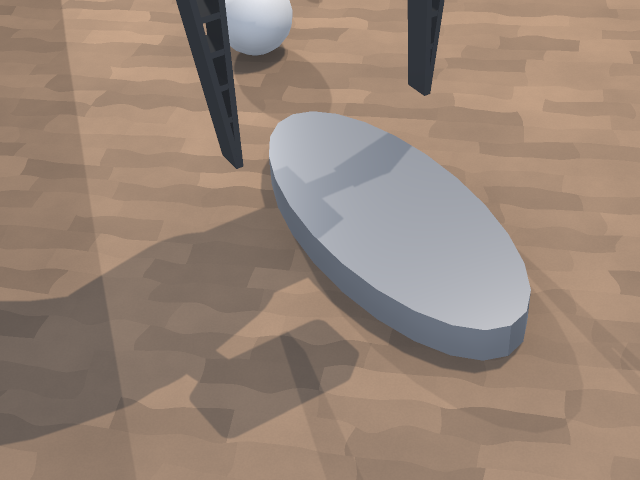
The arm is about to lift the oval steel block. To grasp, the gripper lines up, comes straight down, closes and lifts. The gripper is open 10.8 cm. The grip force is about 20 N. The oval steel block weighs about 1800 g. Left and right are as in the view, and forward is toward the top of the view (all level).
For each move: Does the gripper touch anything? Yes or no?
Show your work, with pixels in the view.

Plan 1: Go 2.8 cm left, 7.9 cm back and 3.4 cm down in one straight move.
Path of the gripper's tip: (329, 123) to (274, 278)
Height above the table: 4.1 cm to 0.7 cm
After 6.1 cm, a finger hits the oval steel block at (377, 178).
Answer: Yes
